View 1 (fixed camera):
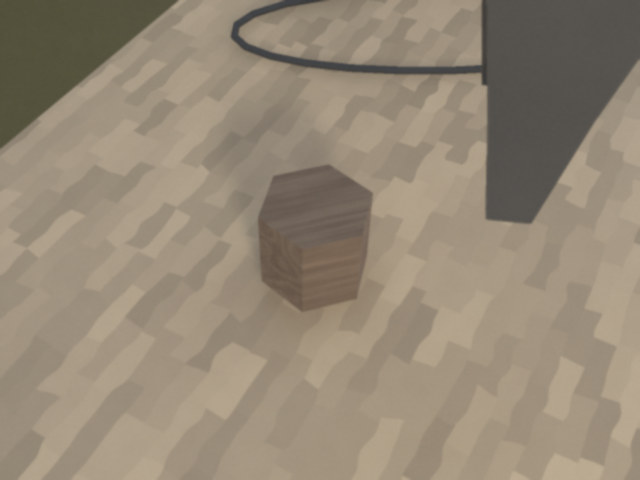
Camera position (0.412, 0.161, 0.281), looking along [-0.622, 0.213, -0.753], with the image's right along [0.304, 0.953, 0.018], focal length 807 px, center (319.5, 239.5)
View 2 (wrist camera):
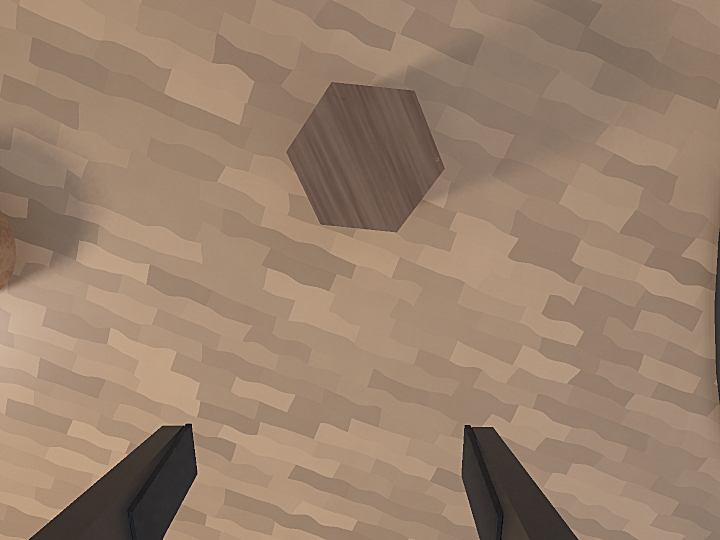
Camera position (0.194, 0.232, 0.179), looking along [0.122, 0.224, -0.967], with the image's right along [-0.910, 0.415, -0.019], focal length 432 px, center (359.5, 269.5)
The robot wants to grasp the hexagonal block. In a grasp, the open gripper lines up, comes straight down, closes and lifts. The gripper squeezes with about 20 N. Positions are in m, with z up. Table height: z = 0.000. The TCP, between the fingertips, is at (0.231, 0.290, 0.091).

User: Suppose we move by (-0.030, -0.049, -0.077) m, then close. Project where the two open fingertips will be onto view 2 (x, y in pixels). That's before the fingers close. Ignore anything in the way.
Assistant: (276, 185) and (446, 185)

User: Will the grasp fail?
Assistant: No

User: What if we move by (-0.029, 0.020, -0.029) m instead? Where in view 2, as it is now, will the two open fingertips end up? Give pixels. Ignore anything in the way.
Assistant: (345, 407) and (556, 408)

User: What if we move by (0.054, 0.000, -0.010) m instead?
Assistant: (42, 491) and (270, 493)

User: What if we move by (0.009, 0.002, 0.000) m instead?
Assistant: (167, 466) and (430, 468)

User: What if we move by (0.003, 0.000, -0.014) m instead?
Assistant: (205, 419) and (441, 420)

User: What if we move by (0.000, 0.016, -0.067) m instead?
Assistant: (280, 370) and (441, 370)

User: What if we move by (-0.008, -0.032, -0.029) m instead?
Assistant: (202, 283) and (426, 283)
